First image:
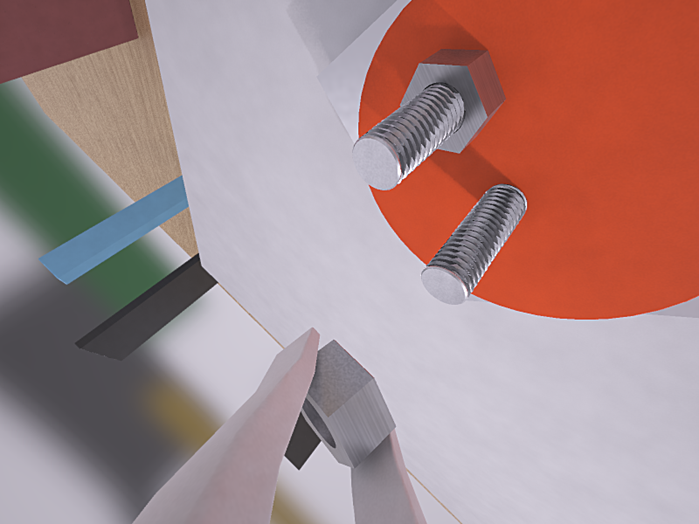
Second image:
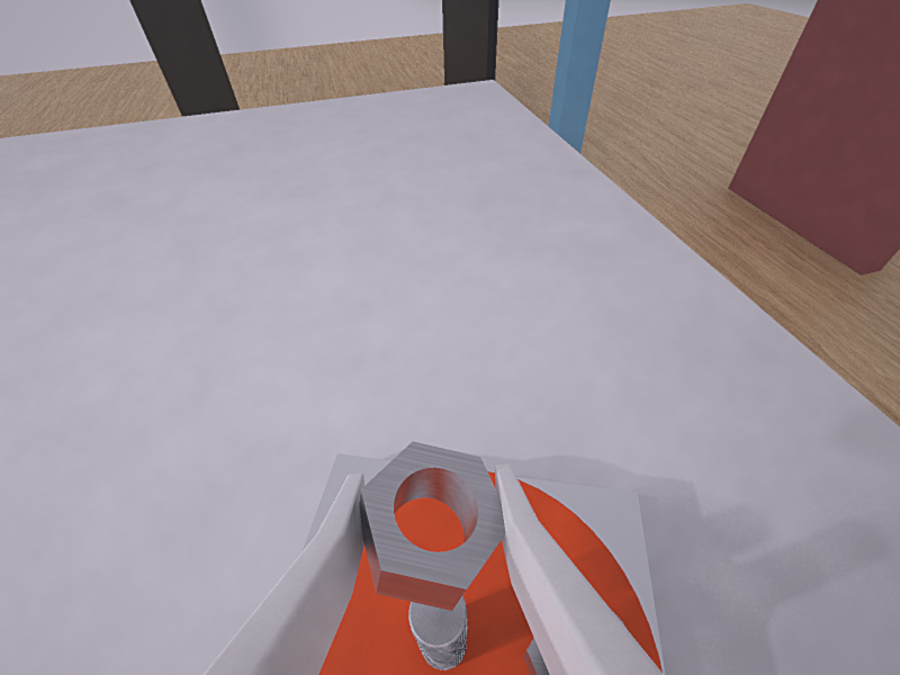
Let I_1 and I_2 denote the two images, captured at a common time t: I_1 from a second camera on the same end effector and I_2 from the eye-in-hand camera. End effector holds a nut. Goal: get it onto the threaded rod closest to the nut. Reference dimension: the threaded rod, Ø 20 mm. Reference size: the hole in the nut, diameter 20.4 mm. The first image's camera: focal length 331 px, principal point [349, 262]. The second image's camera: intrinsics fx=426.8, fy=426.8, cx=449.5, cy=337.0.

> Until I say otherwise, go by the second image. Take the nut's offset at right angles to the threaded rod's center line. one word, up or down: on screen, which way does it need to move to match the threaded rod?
down
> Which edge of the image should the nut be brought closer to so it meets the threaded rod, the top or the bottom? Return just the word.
bottom
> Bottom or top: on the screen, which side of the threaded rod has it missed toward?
top
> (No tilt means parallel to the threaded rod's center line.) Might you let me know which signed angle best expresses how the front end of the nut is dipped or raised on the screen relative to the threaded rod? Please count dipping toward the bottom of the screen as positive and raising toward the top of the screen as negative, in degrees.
+3°
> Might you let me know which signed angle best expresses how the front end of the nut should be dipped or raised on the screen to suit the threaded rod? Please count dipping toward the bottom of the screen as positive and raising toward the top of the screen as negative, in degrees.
-3°
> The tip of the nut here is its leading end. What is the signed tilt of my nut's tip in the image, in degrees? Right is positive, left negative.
-12°
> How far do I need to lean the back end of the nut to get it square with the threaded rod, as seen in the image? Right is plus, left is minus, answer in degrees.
-12°
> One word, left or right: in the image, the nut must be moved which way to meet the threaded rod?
right
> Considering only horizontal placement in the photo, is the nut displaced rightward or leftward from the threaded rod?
It's displaced leftward.
